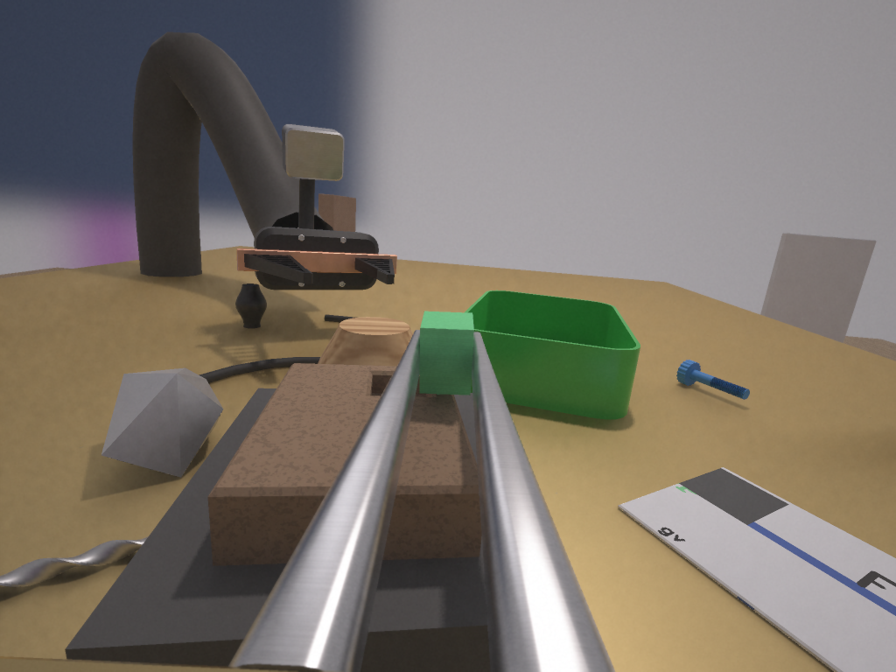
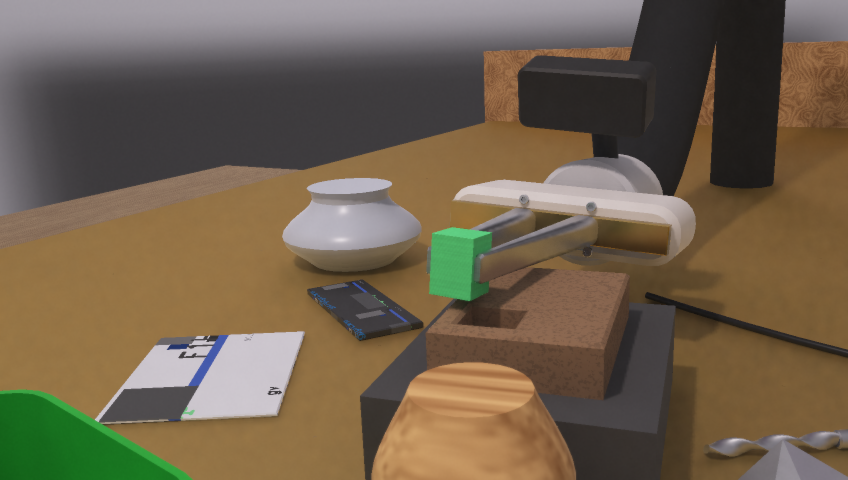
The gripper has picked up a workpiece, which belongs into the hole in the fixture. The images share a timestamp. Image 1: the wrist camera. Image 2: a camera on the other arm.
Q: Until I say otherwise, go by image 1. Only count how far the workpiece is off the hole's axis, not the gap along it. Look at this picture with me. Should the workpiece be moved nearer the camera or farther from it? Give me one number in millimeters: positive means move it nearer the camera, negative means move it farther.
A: -7.5 mm
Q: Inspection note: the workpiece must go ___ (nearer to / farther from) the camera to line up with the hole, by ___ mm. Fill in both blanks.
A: Farther from, 7.5 mm
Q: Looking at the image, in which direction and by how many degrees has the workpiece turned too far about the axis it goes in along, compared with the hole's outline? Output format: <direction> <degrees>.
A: clockwise 8
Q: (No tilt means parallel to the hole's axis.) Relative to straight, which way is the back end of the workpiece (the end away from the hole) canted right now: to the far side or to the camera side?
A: Camera side
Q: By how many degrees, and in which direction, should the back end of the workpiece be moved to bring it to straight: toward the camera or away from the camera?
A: 5°, away from the camera
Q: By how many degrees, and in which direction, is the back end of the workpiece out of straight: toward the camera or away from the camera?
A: 5°, toward the camera
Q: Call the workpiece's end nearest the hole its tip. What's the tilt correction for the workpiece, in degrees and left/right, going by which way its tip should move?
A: 3° left
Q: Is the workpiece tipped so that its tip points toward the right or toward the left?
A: Its tip points toward the right.
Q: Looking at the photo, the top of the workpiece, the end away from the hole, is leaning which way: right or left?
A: left
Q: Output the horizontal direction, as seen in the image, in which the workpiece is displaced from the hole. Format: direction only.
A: right
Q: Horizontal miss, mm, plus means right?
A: 15.6 mm
